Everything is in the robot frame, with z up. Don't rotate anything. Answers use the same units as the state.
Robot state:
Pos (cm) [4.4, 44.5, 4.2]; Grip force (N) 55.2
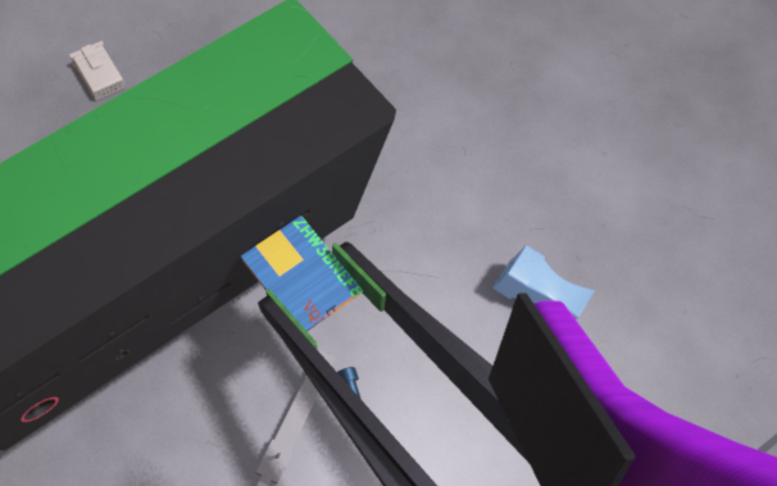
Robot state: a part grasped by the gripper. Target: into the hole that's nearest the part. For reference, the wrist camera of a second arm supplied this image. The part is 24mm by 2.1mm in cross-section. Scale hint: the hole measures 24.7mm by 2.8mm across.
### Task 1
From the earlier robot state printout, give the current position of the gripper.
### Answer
[4.4, 44.5, 4.2]
